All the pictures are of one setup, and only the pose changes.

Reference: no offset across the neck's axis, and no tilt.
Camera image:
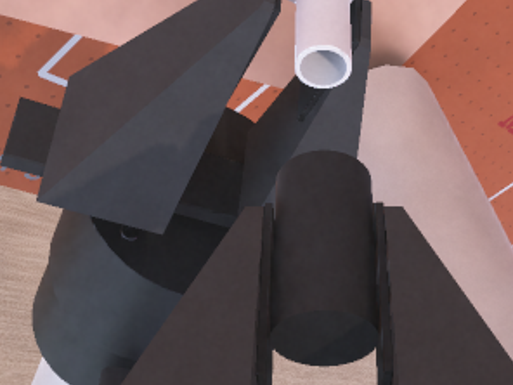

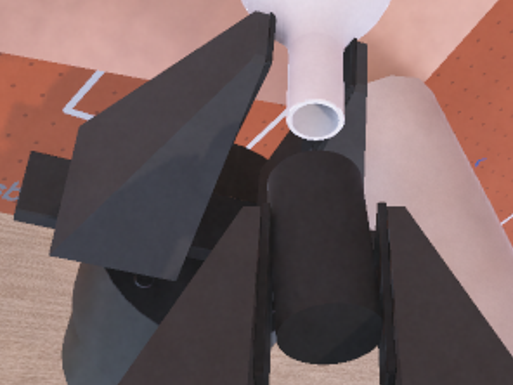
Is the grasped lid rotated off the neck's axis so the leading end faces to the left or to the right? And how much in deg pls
Left, 5 degrees

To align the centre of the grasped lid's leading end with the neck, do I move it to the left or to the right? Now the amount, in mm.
Right, 0.1 mm

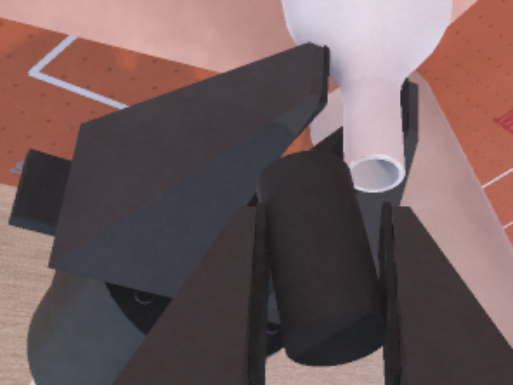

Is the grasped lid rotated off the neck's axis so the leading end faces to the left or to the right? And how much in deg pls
Left, 10 degrees

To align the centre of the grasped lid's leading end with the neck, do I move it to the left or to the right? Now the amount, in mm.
Right, 12.3 mm

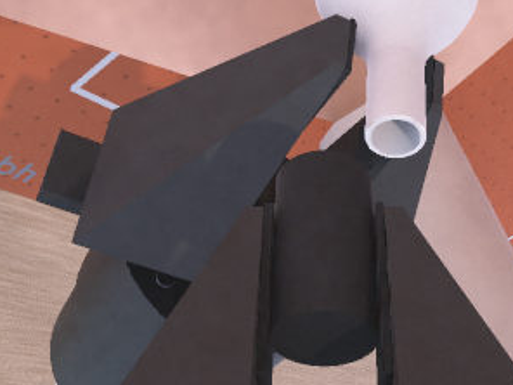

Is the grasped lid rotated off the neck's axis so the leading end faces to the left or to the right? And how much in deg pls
Left, 3 degrees

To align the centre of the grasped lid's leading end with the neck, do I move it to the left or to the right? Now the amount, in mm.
Right, 12.1 mm

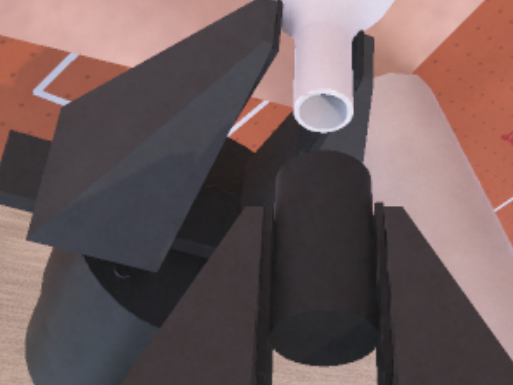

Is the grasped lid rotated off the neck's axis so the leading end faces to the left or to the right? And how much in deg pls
0 degrees

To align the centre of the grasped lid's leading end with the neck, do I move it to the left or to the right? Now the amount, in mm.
0.0 mm

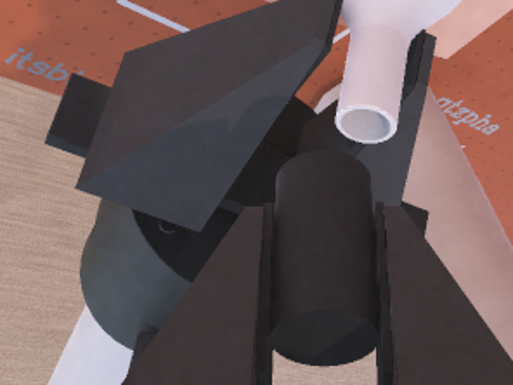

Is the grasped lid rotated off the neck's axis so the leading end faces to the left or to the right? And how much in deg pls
Left, 8 degrees

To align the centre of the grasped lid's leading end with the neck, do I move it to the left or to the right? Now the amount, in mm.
Right, 5.4 mm
